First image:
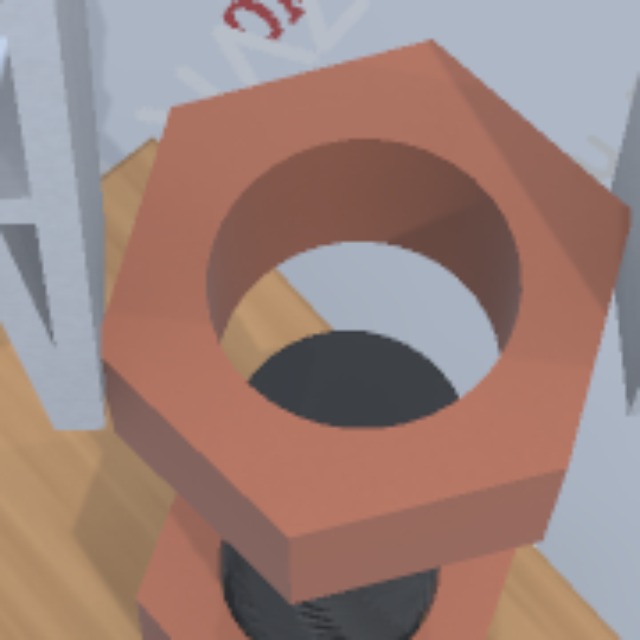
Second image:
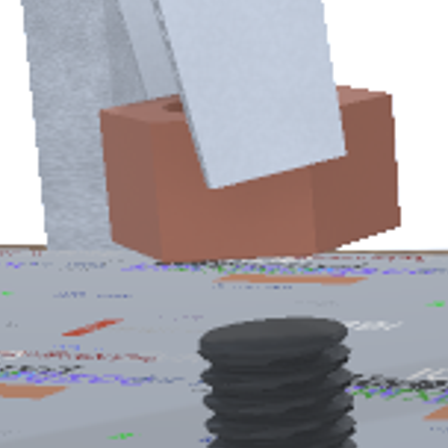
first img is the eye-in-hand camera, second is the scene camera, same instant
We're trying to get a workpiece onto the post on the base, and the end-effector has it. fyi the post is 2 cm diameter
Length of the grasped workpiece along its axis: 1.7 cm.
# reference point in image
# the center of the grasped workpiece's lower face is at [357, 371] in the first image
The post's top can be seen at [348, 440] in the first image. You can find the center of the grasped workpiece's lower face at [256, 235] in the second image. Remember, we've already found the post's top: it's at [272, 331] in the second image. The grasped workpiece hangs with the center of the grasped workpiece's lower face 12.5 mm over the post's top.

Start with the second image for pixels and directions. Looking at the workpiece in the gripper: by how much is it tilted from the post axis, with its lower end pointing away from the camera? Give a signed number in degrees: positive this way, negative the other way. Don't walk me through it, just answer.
2.1
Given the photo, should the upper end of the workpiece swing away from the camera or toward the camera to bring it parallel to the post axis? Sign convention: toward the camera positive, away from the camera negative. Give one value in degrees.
-2.1
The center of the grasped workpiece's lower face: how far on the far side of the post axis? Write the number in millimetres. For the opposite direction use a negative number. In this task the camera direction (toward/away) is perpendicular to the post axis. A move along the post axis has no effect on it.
-0.1
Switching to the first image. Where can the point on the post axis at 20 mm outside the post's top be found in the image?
[363, 349]
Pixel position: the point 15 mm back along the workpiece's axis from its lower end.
[362, 293]
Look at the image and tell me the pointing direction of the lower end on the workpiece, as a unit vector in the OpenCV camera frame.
[0.10, 0.28, 0.96]
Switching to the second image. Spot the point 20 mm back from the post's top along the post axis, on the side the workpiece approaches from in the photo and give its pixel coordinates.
[260, 175]
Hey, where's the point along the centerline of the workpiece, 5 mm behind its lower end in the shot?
[252, 196]
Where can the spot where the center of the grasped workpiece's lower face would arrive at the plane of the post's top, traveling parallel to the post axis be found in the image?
[264, 331]
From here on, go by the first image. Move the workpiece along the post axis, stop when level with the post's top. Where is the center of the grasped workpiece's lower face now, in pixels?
[349, 427]
